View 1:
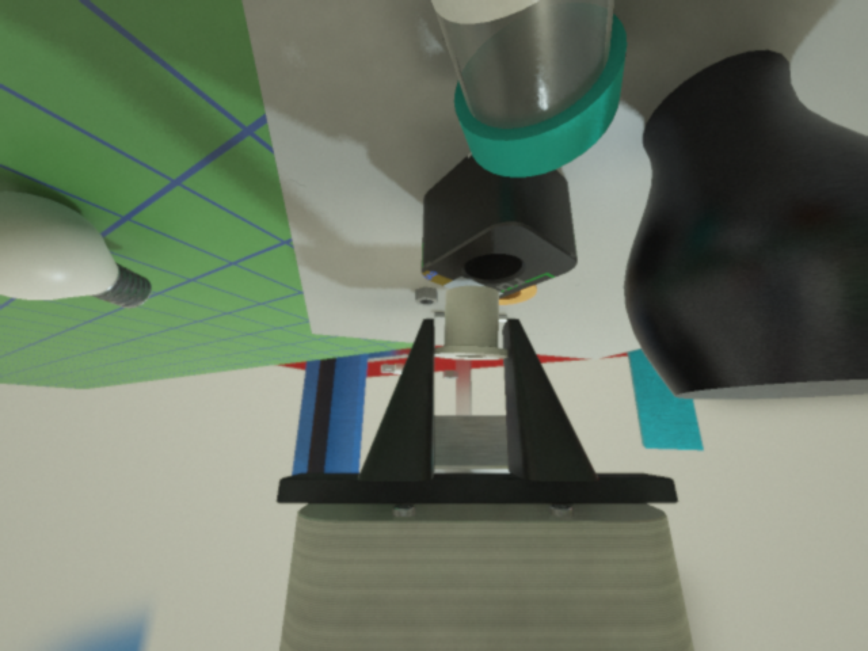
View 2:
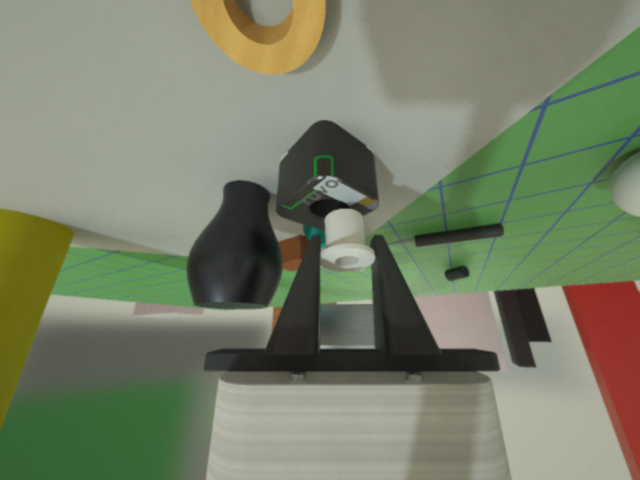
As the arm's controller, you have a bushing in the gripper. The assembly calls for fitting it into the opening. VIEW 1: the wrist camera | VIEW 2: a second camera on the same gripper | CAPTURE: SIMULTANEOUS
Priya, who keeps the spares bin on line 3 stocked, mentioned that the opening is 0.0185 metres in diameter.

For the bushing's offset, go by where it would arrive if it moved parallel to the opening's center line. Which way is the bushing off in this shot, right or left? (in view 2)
It's off to the right.
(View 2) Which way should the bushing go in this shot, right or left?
It should go left.
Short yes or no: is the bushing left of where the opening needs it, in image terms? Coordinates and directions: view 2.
No
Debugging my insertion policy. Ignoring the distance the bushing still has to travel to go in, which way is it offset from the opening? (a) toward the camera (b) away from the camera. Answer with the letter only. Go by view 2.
a
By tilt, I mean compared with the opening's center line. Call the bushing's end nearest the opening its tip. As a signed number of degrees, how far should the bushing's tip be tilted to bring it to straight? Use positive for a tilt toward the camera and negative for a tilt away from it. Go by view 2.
+7°
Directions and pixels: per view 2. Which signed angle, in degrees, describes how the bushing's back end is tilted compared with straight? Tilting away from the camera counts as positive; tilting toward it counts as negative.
-7°
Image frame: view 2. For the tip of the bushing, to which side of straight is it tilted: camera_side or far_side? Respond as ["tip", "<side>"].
["tip", "far_side"]
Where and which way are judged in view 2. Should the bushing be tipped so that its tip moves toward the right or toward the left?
Its tip should move toward the right.
